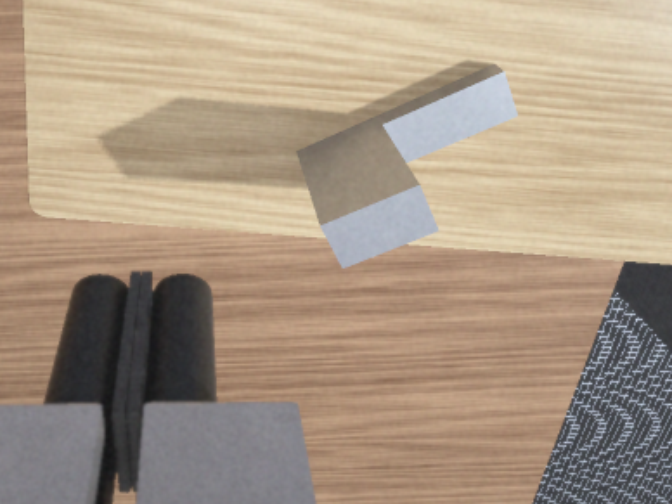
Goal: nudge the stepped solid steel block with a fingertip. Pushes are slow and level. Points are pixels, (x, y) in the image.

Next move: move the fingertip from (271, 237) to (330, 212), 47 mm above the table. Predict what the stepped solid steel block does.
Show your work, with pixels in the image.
In the image, it goes mostly right.
The center of mass is at (376, 173). Projected to the push's height, it's at (385, 189).
The push's line passes through the center of mass.
Pushing right, through the center of mass, slides it with almost no turn.
Answer: It slides along with almost no turn.
